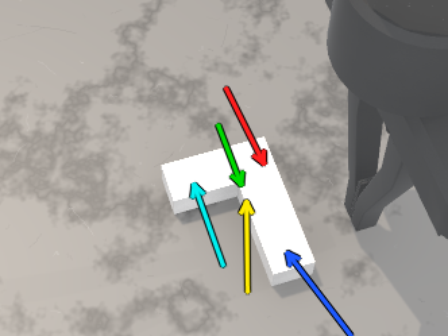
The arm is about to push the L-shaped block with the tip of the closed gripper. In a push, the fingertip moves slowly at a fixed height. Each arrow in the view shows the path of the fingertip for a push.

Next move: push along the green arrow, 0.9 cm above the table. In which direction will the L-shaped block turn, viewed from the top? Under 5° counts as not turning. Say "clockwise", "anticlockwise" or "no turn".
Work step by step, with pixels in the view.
The push goes from (218, 125) to (241, 184).
In the view, it goes mostly down.
The center of mass is at (245, 200).
The push's line passes through the center of mass.
Pushing down, through the center of mass, slides it with almost no turn.
Answer: no turn
